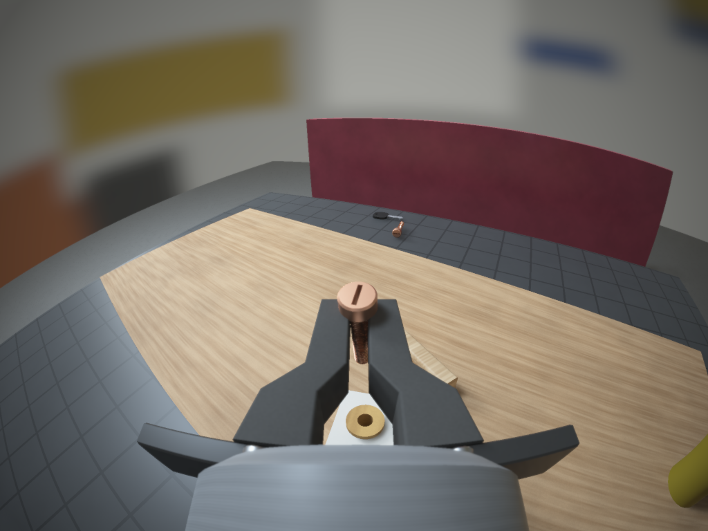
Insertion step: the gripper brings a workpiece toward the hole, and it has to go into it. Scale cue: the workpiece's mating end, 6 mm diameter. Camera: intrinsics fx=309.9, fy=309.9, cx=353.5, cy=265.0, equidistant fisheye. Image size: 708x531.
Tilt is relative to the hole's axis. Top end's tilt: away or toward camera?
toward
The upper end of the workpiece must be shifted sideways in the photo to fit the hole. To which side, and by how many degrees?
Right, 2°
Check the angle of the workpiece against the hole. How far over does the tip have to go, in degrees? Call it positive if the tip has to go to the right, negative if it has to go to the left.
-2°
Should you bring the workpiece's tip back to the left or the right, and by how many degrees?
The left, 2°
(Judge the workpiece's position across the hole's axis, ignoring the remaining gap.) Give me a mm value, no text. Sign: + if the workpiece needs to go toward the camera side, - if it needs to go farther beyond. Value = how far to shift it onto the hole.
7
